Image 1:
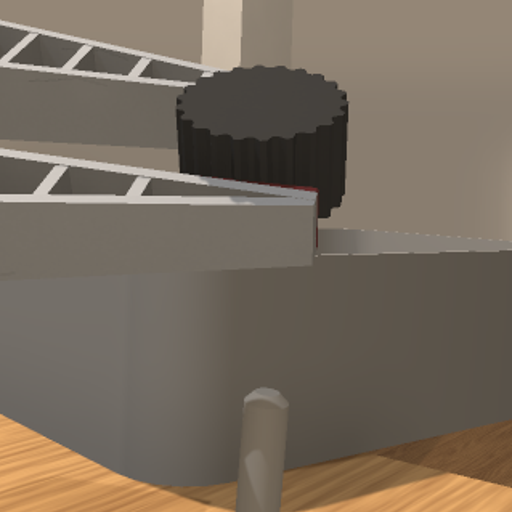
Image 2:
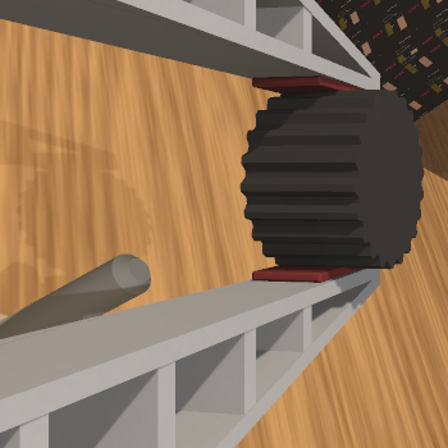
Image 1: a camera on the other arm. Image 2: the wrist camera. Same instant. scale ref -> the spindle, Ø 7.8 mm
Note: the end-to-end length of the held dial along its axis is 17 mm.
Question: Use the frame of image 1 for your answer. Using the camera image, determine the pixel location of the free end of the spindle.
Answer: x=267, y=392
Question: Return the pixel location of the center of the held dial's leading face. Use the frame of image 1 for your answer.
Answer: x=262, y=188
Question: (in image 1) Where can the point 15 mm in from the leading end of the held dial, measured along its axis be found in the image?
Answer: x=261, y=110
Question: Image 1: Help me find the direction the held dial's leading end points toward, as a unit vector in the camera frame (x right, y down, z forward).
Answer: [0.07, 0.87, 0.49]
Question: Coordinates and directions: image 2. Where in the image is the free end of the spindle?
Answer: x=139, y=269
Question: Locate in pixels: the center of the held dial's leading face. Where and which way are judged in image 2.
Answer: x=293, y=179
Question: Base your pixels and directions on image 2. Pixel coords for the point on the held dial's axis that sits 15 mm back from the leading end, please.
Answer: x=382, y=179
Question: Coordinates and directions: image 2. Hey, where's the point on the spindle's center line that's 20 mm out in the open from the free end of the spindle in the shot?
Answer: x=232, y=219
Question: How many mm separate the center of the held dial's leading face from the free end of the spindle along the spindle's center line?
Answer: 35.1 mm
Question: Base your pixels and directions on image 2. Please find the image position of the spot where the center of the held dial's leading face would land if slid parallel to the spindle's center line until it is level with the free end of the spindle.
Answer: x=122, y=272
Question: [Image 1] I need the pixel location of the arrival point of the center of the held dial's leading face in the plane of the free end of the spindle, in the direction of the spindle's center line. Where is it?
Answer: x=246, y=388
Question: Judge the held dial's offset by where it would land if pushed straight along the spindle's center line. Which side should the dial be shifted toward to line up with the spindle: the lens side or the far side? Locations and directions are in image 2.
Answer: the far side
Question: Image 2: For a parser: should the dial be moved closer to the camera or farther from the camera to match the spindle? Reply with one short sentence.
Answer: It should be moved farther from the camera.
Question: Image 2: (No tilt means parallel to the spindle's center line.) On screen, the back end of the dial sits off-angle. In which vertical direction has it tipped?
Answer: Down
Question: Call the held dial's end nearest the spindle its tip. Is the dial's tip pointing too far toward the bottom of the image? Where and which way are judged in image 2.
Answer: No
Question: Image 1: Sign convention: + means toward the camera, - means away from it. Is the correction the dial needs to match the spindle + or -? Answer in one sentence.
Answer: The correction is +.
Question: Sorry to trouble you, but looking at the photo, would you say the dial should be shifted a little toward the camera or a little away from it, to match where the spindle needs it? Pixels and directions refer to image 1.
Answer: toward
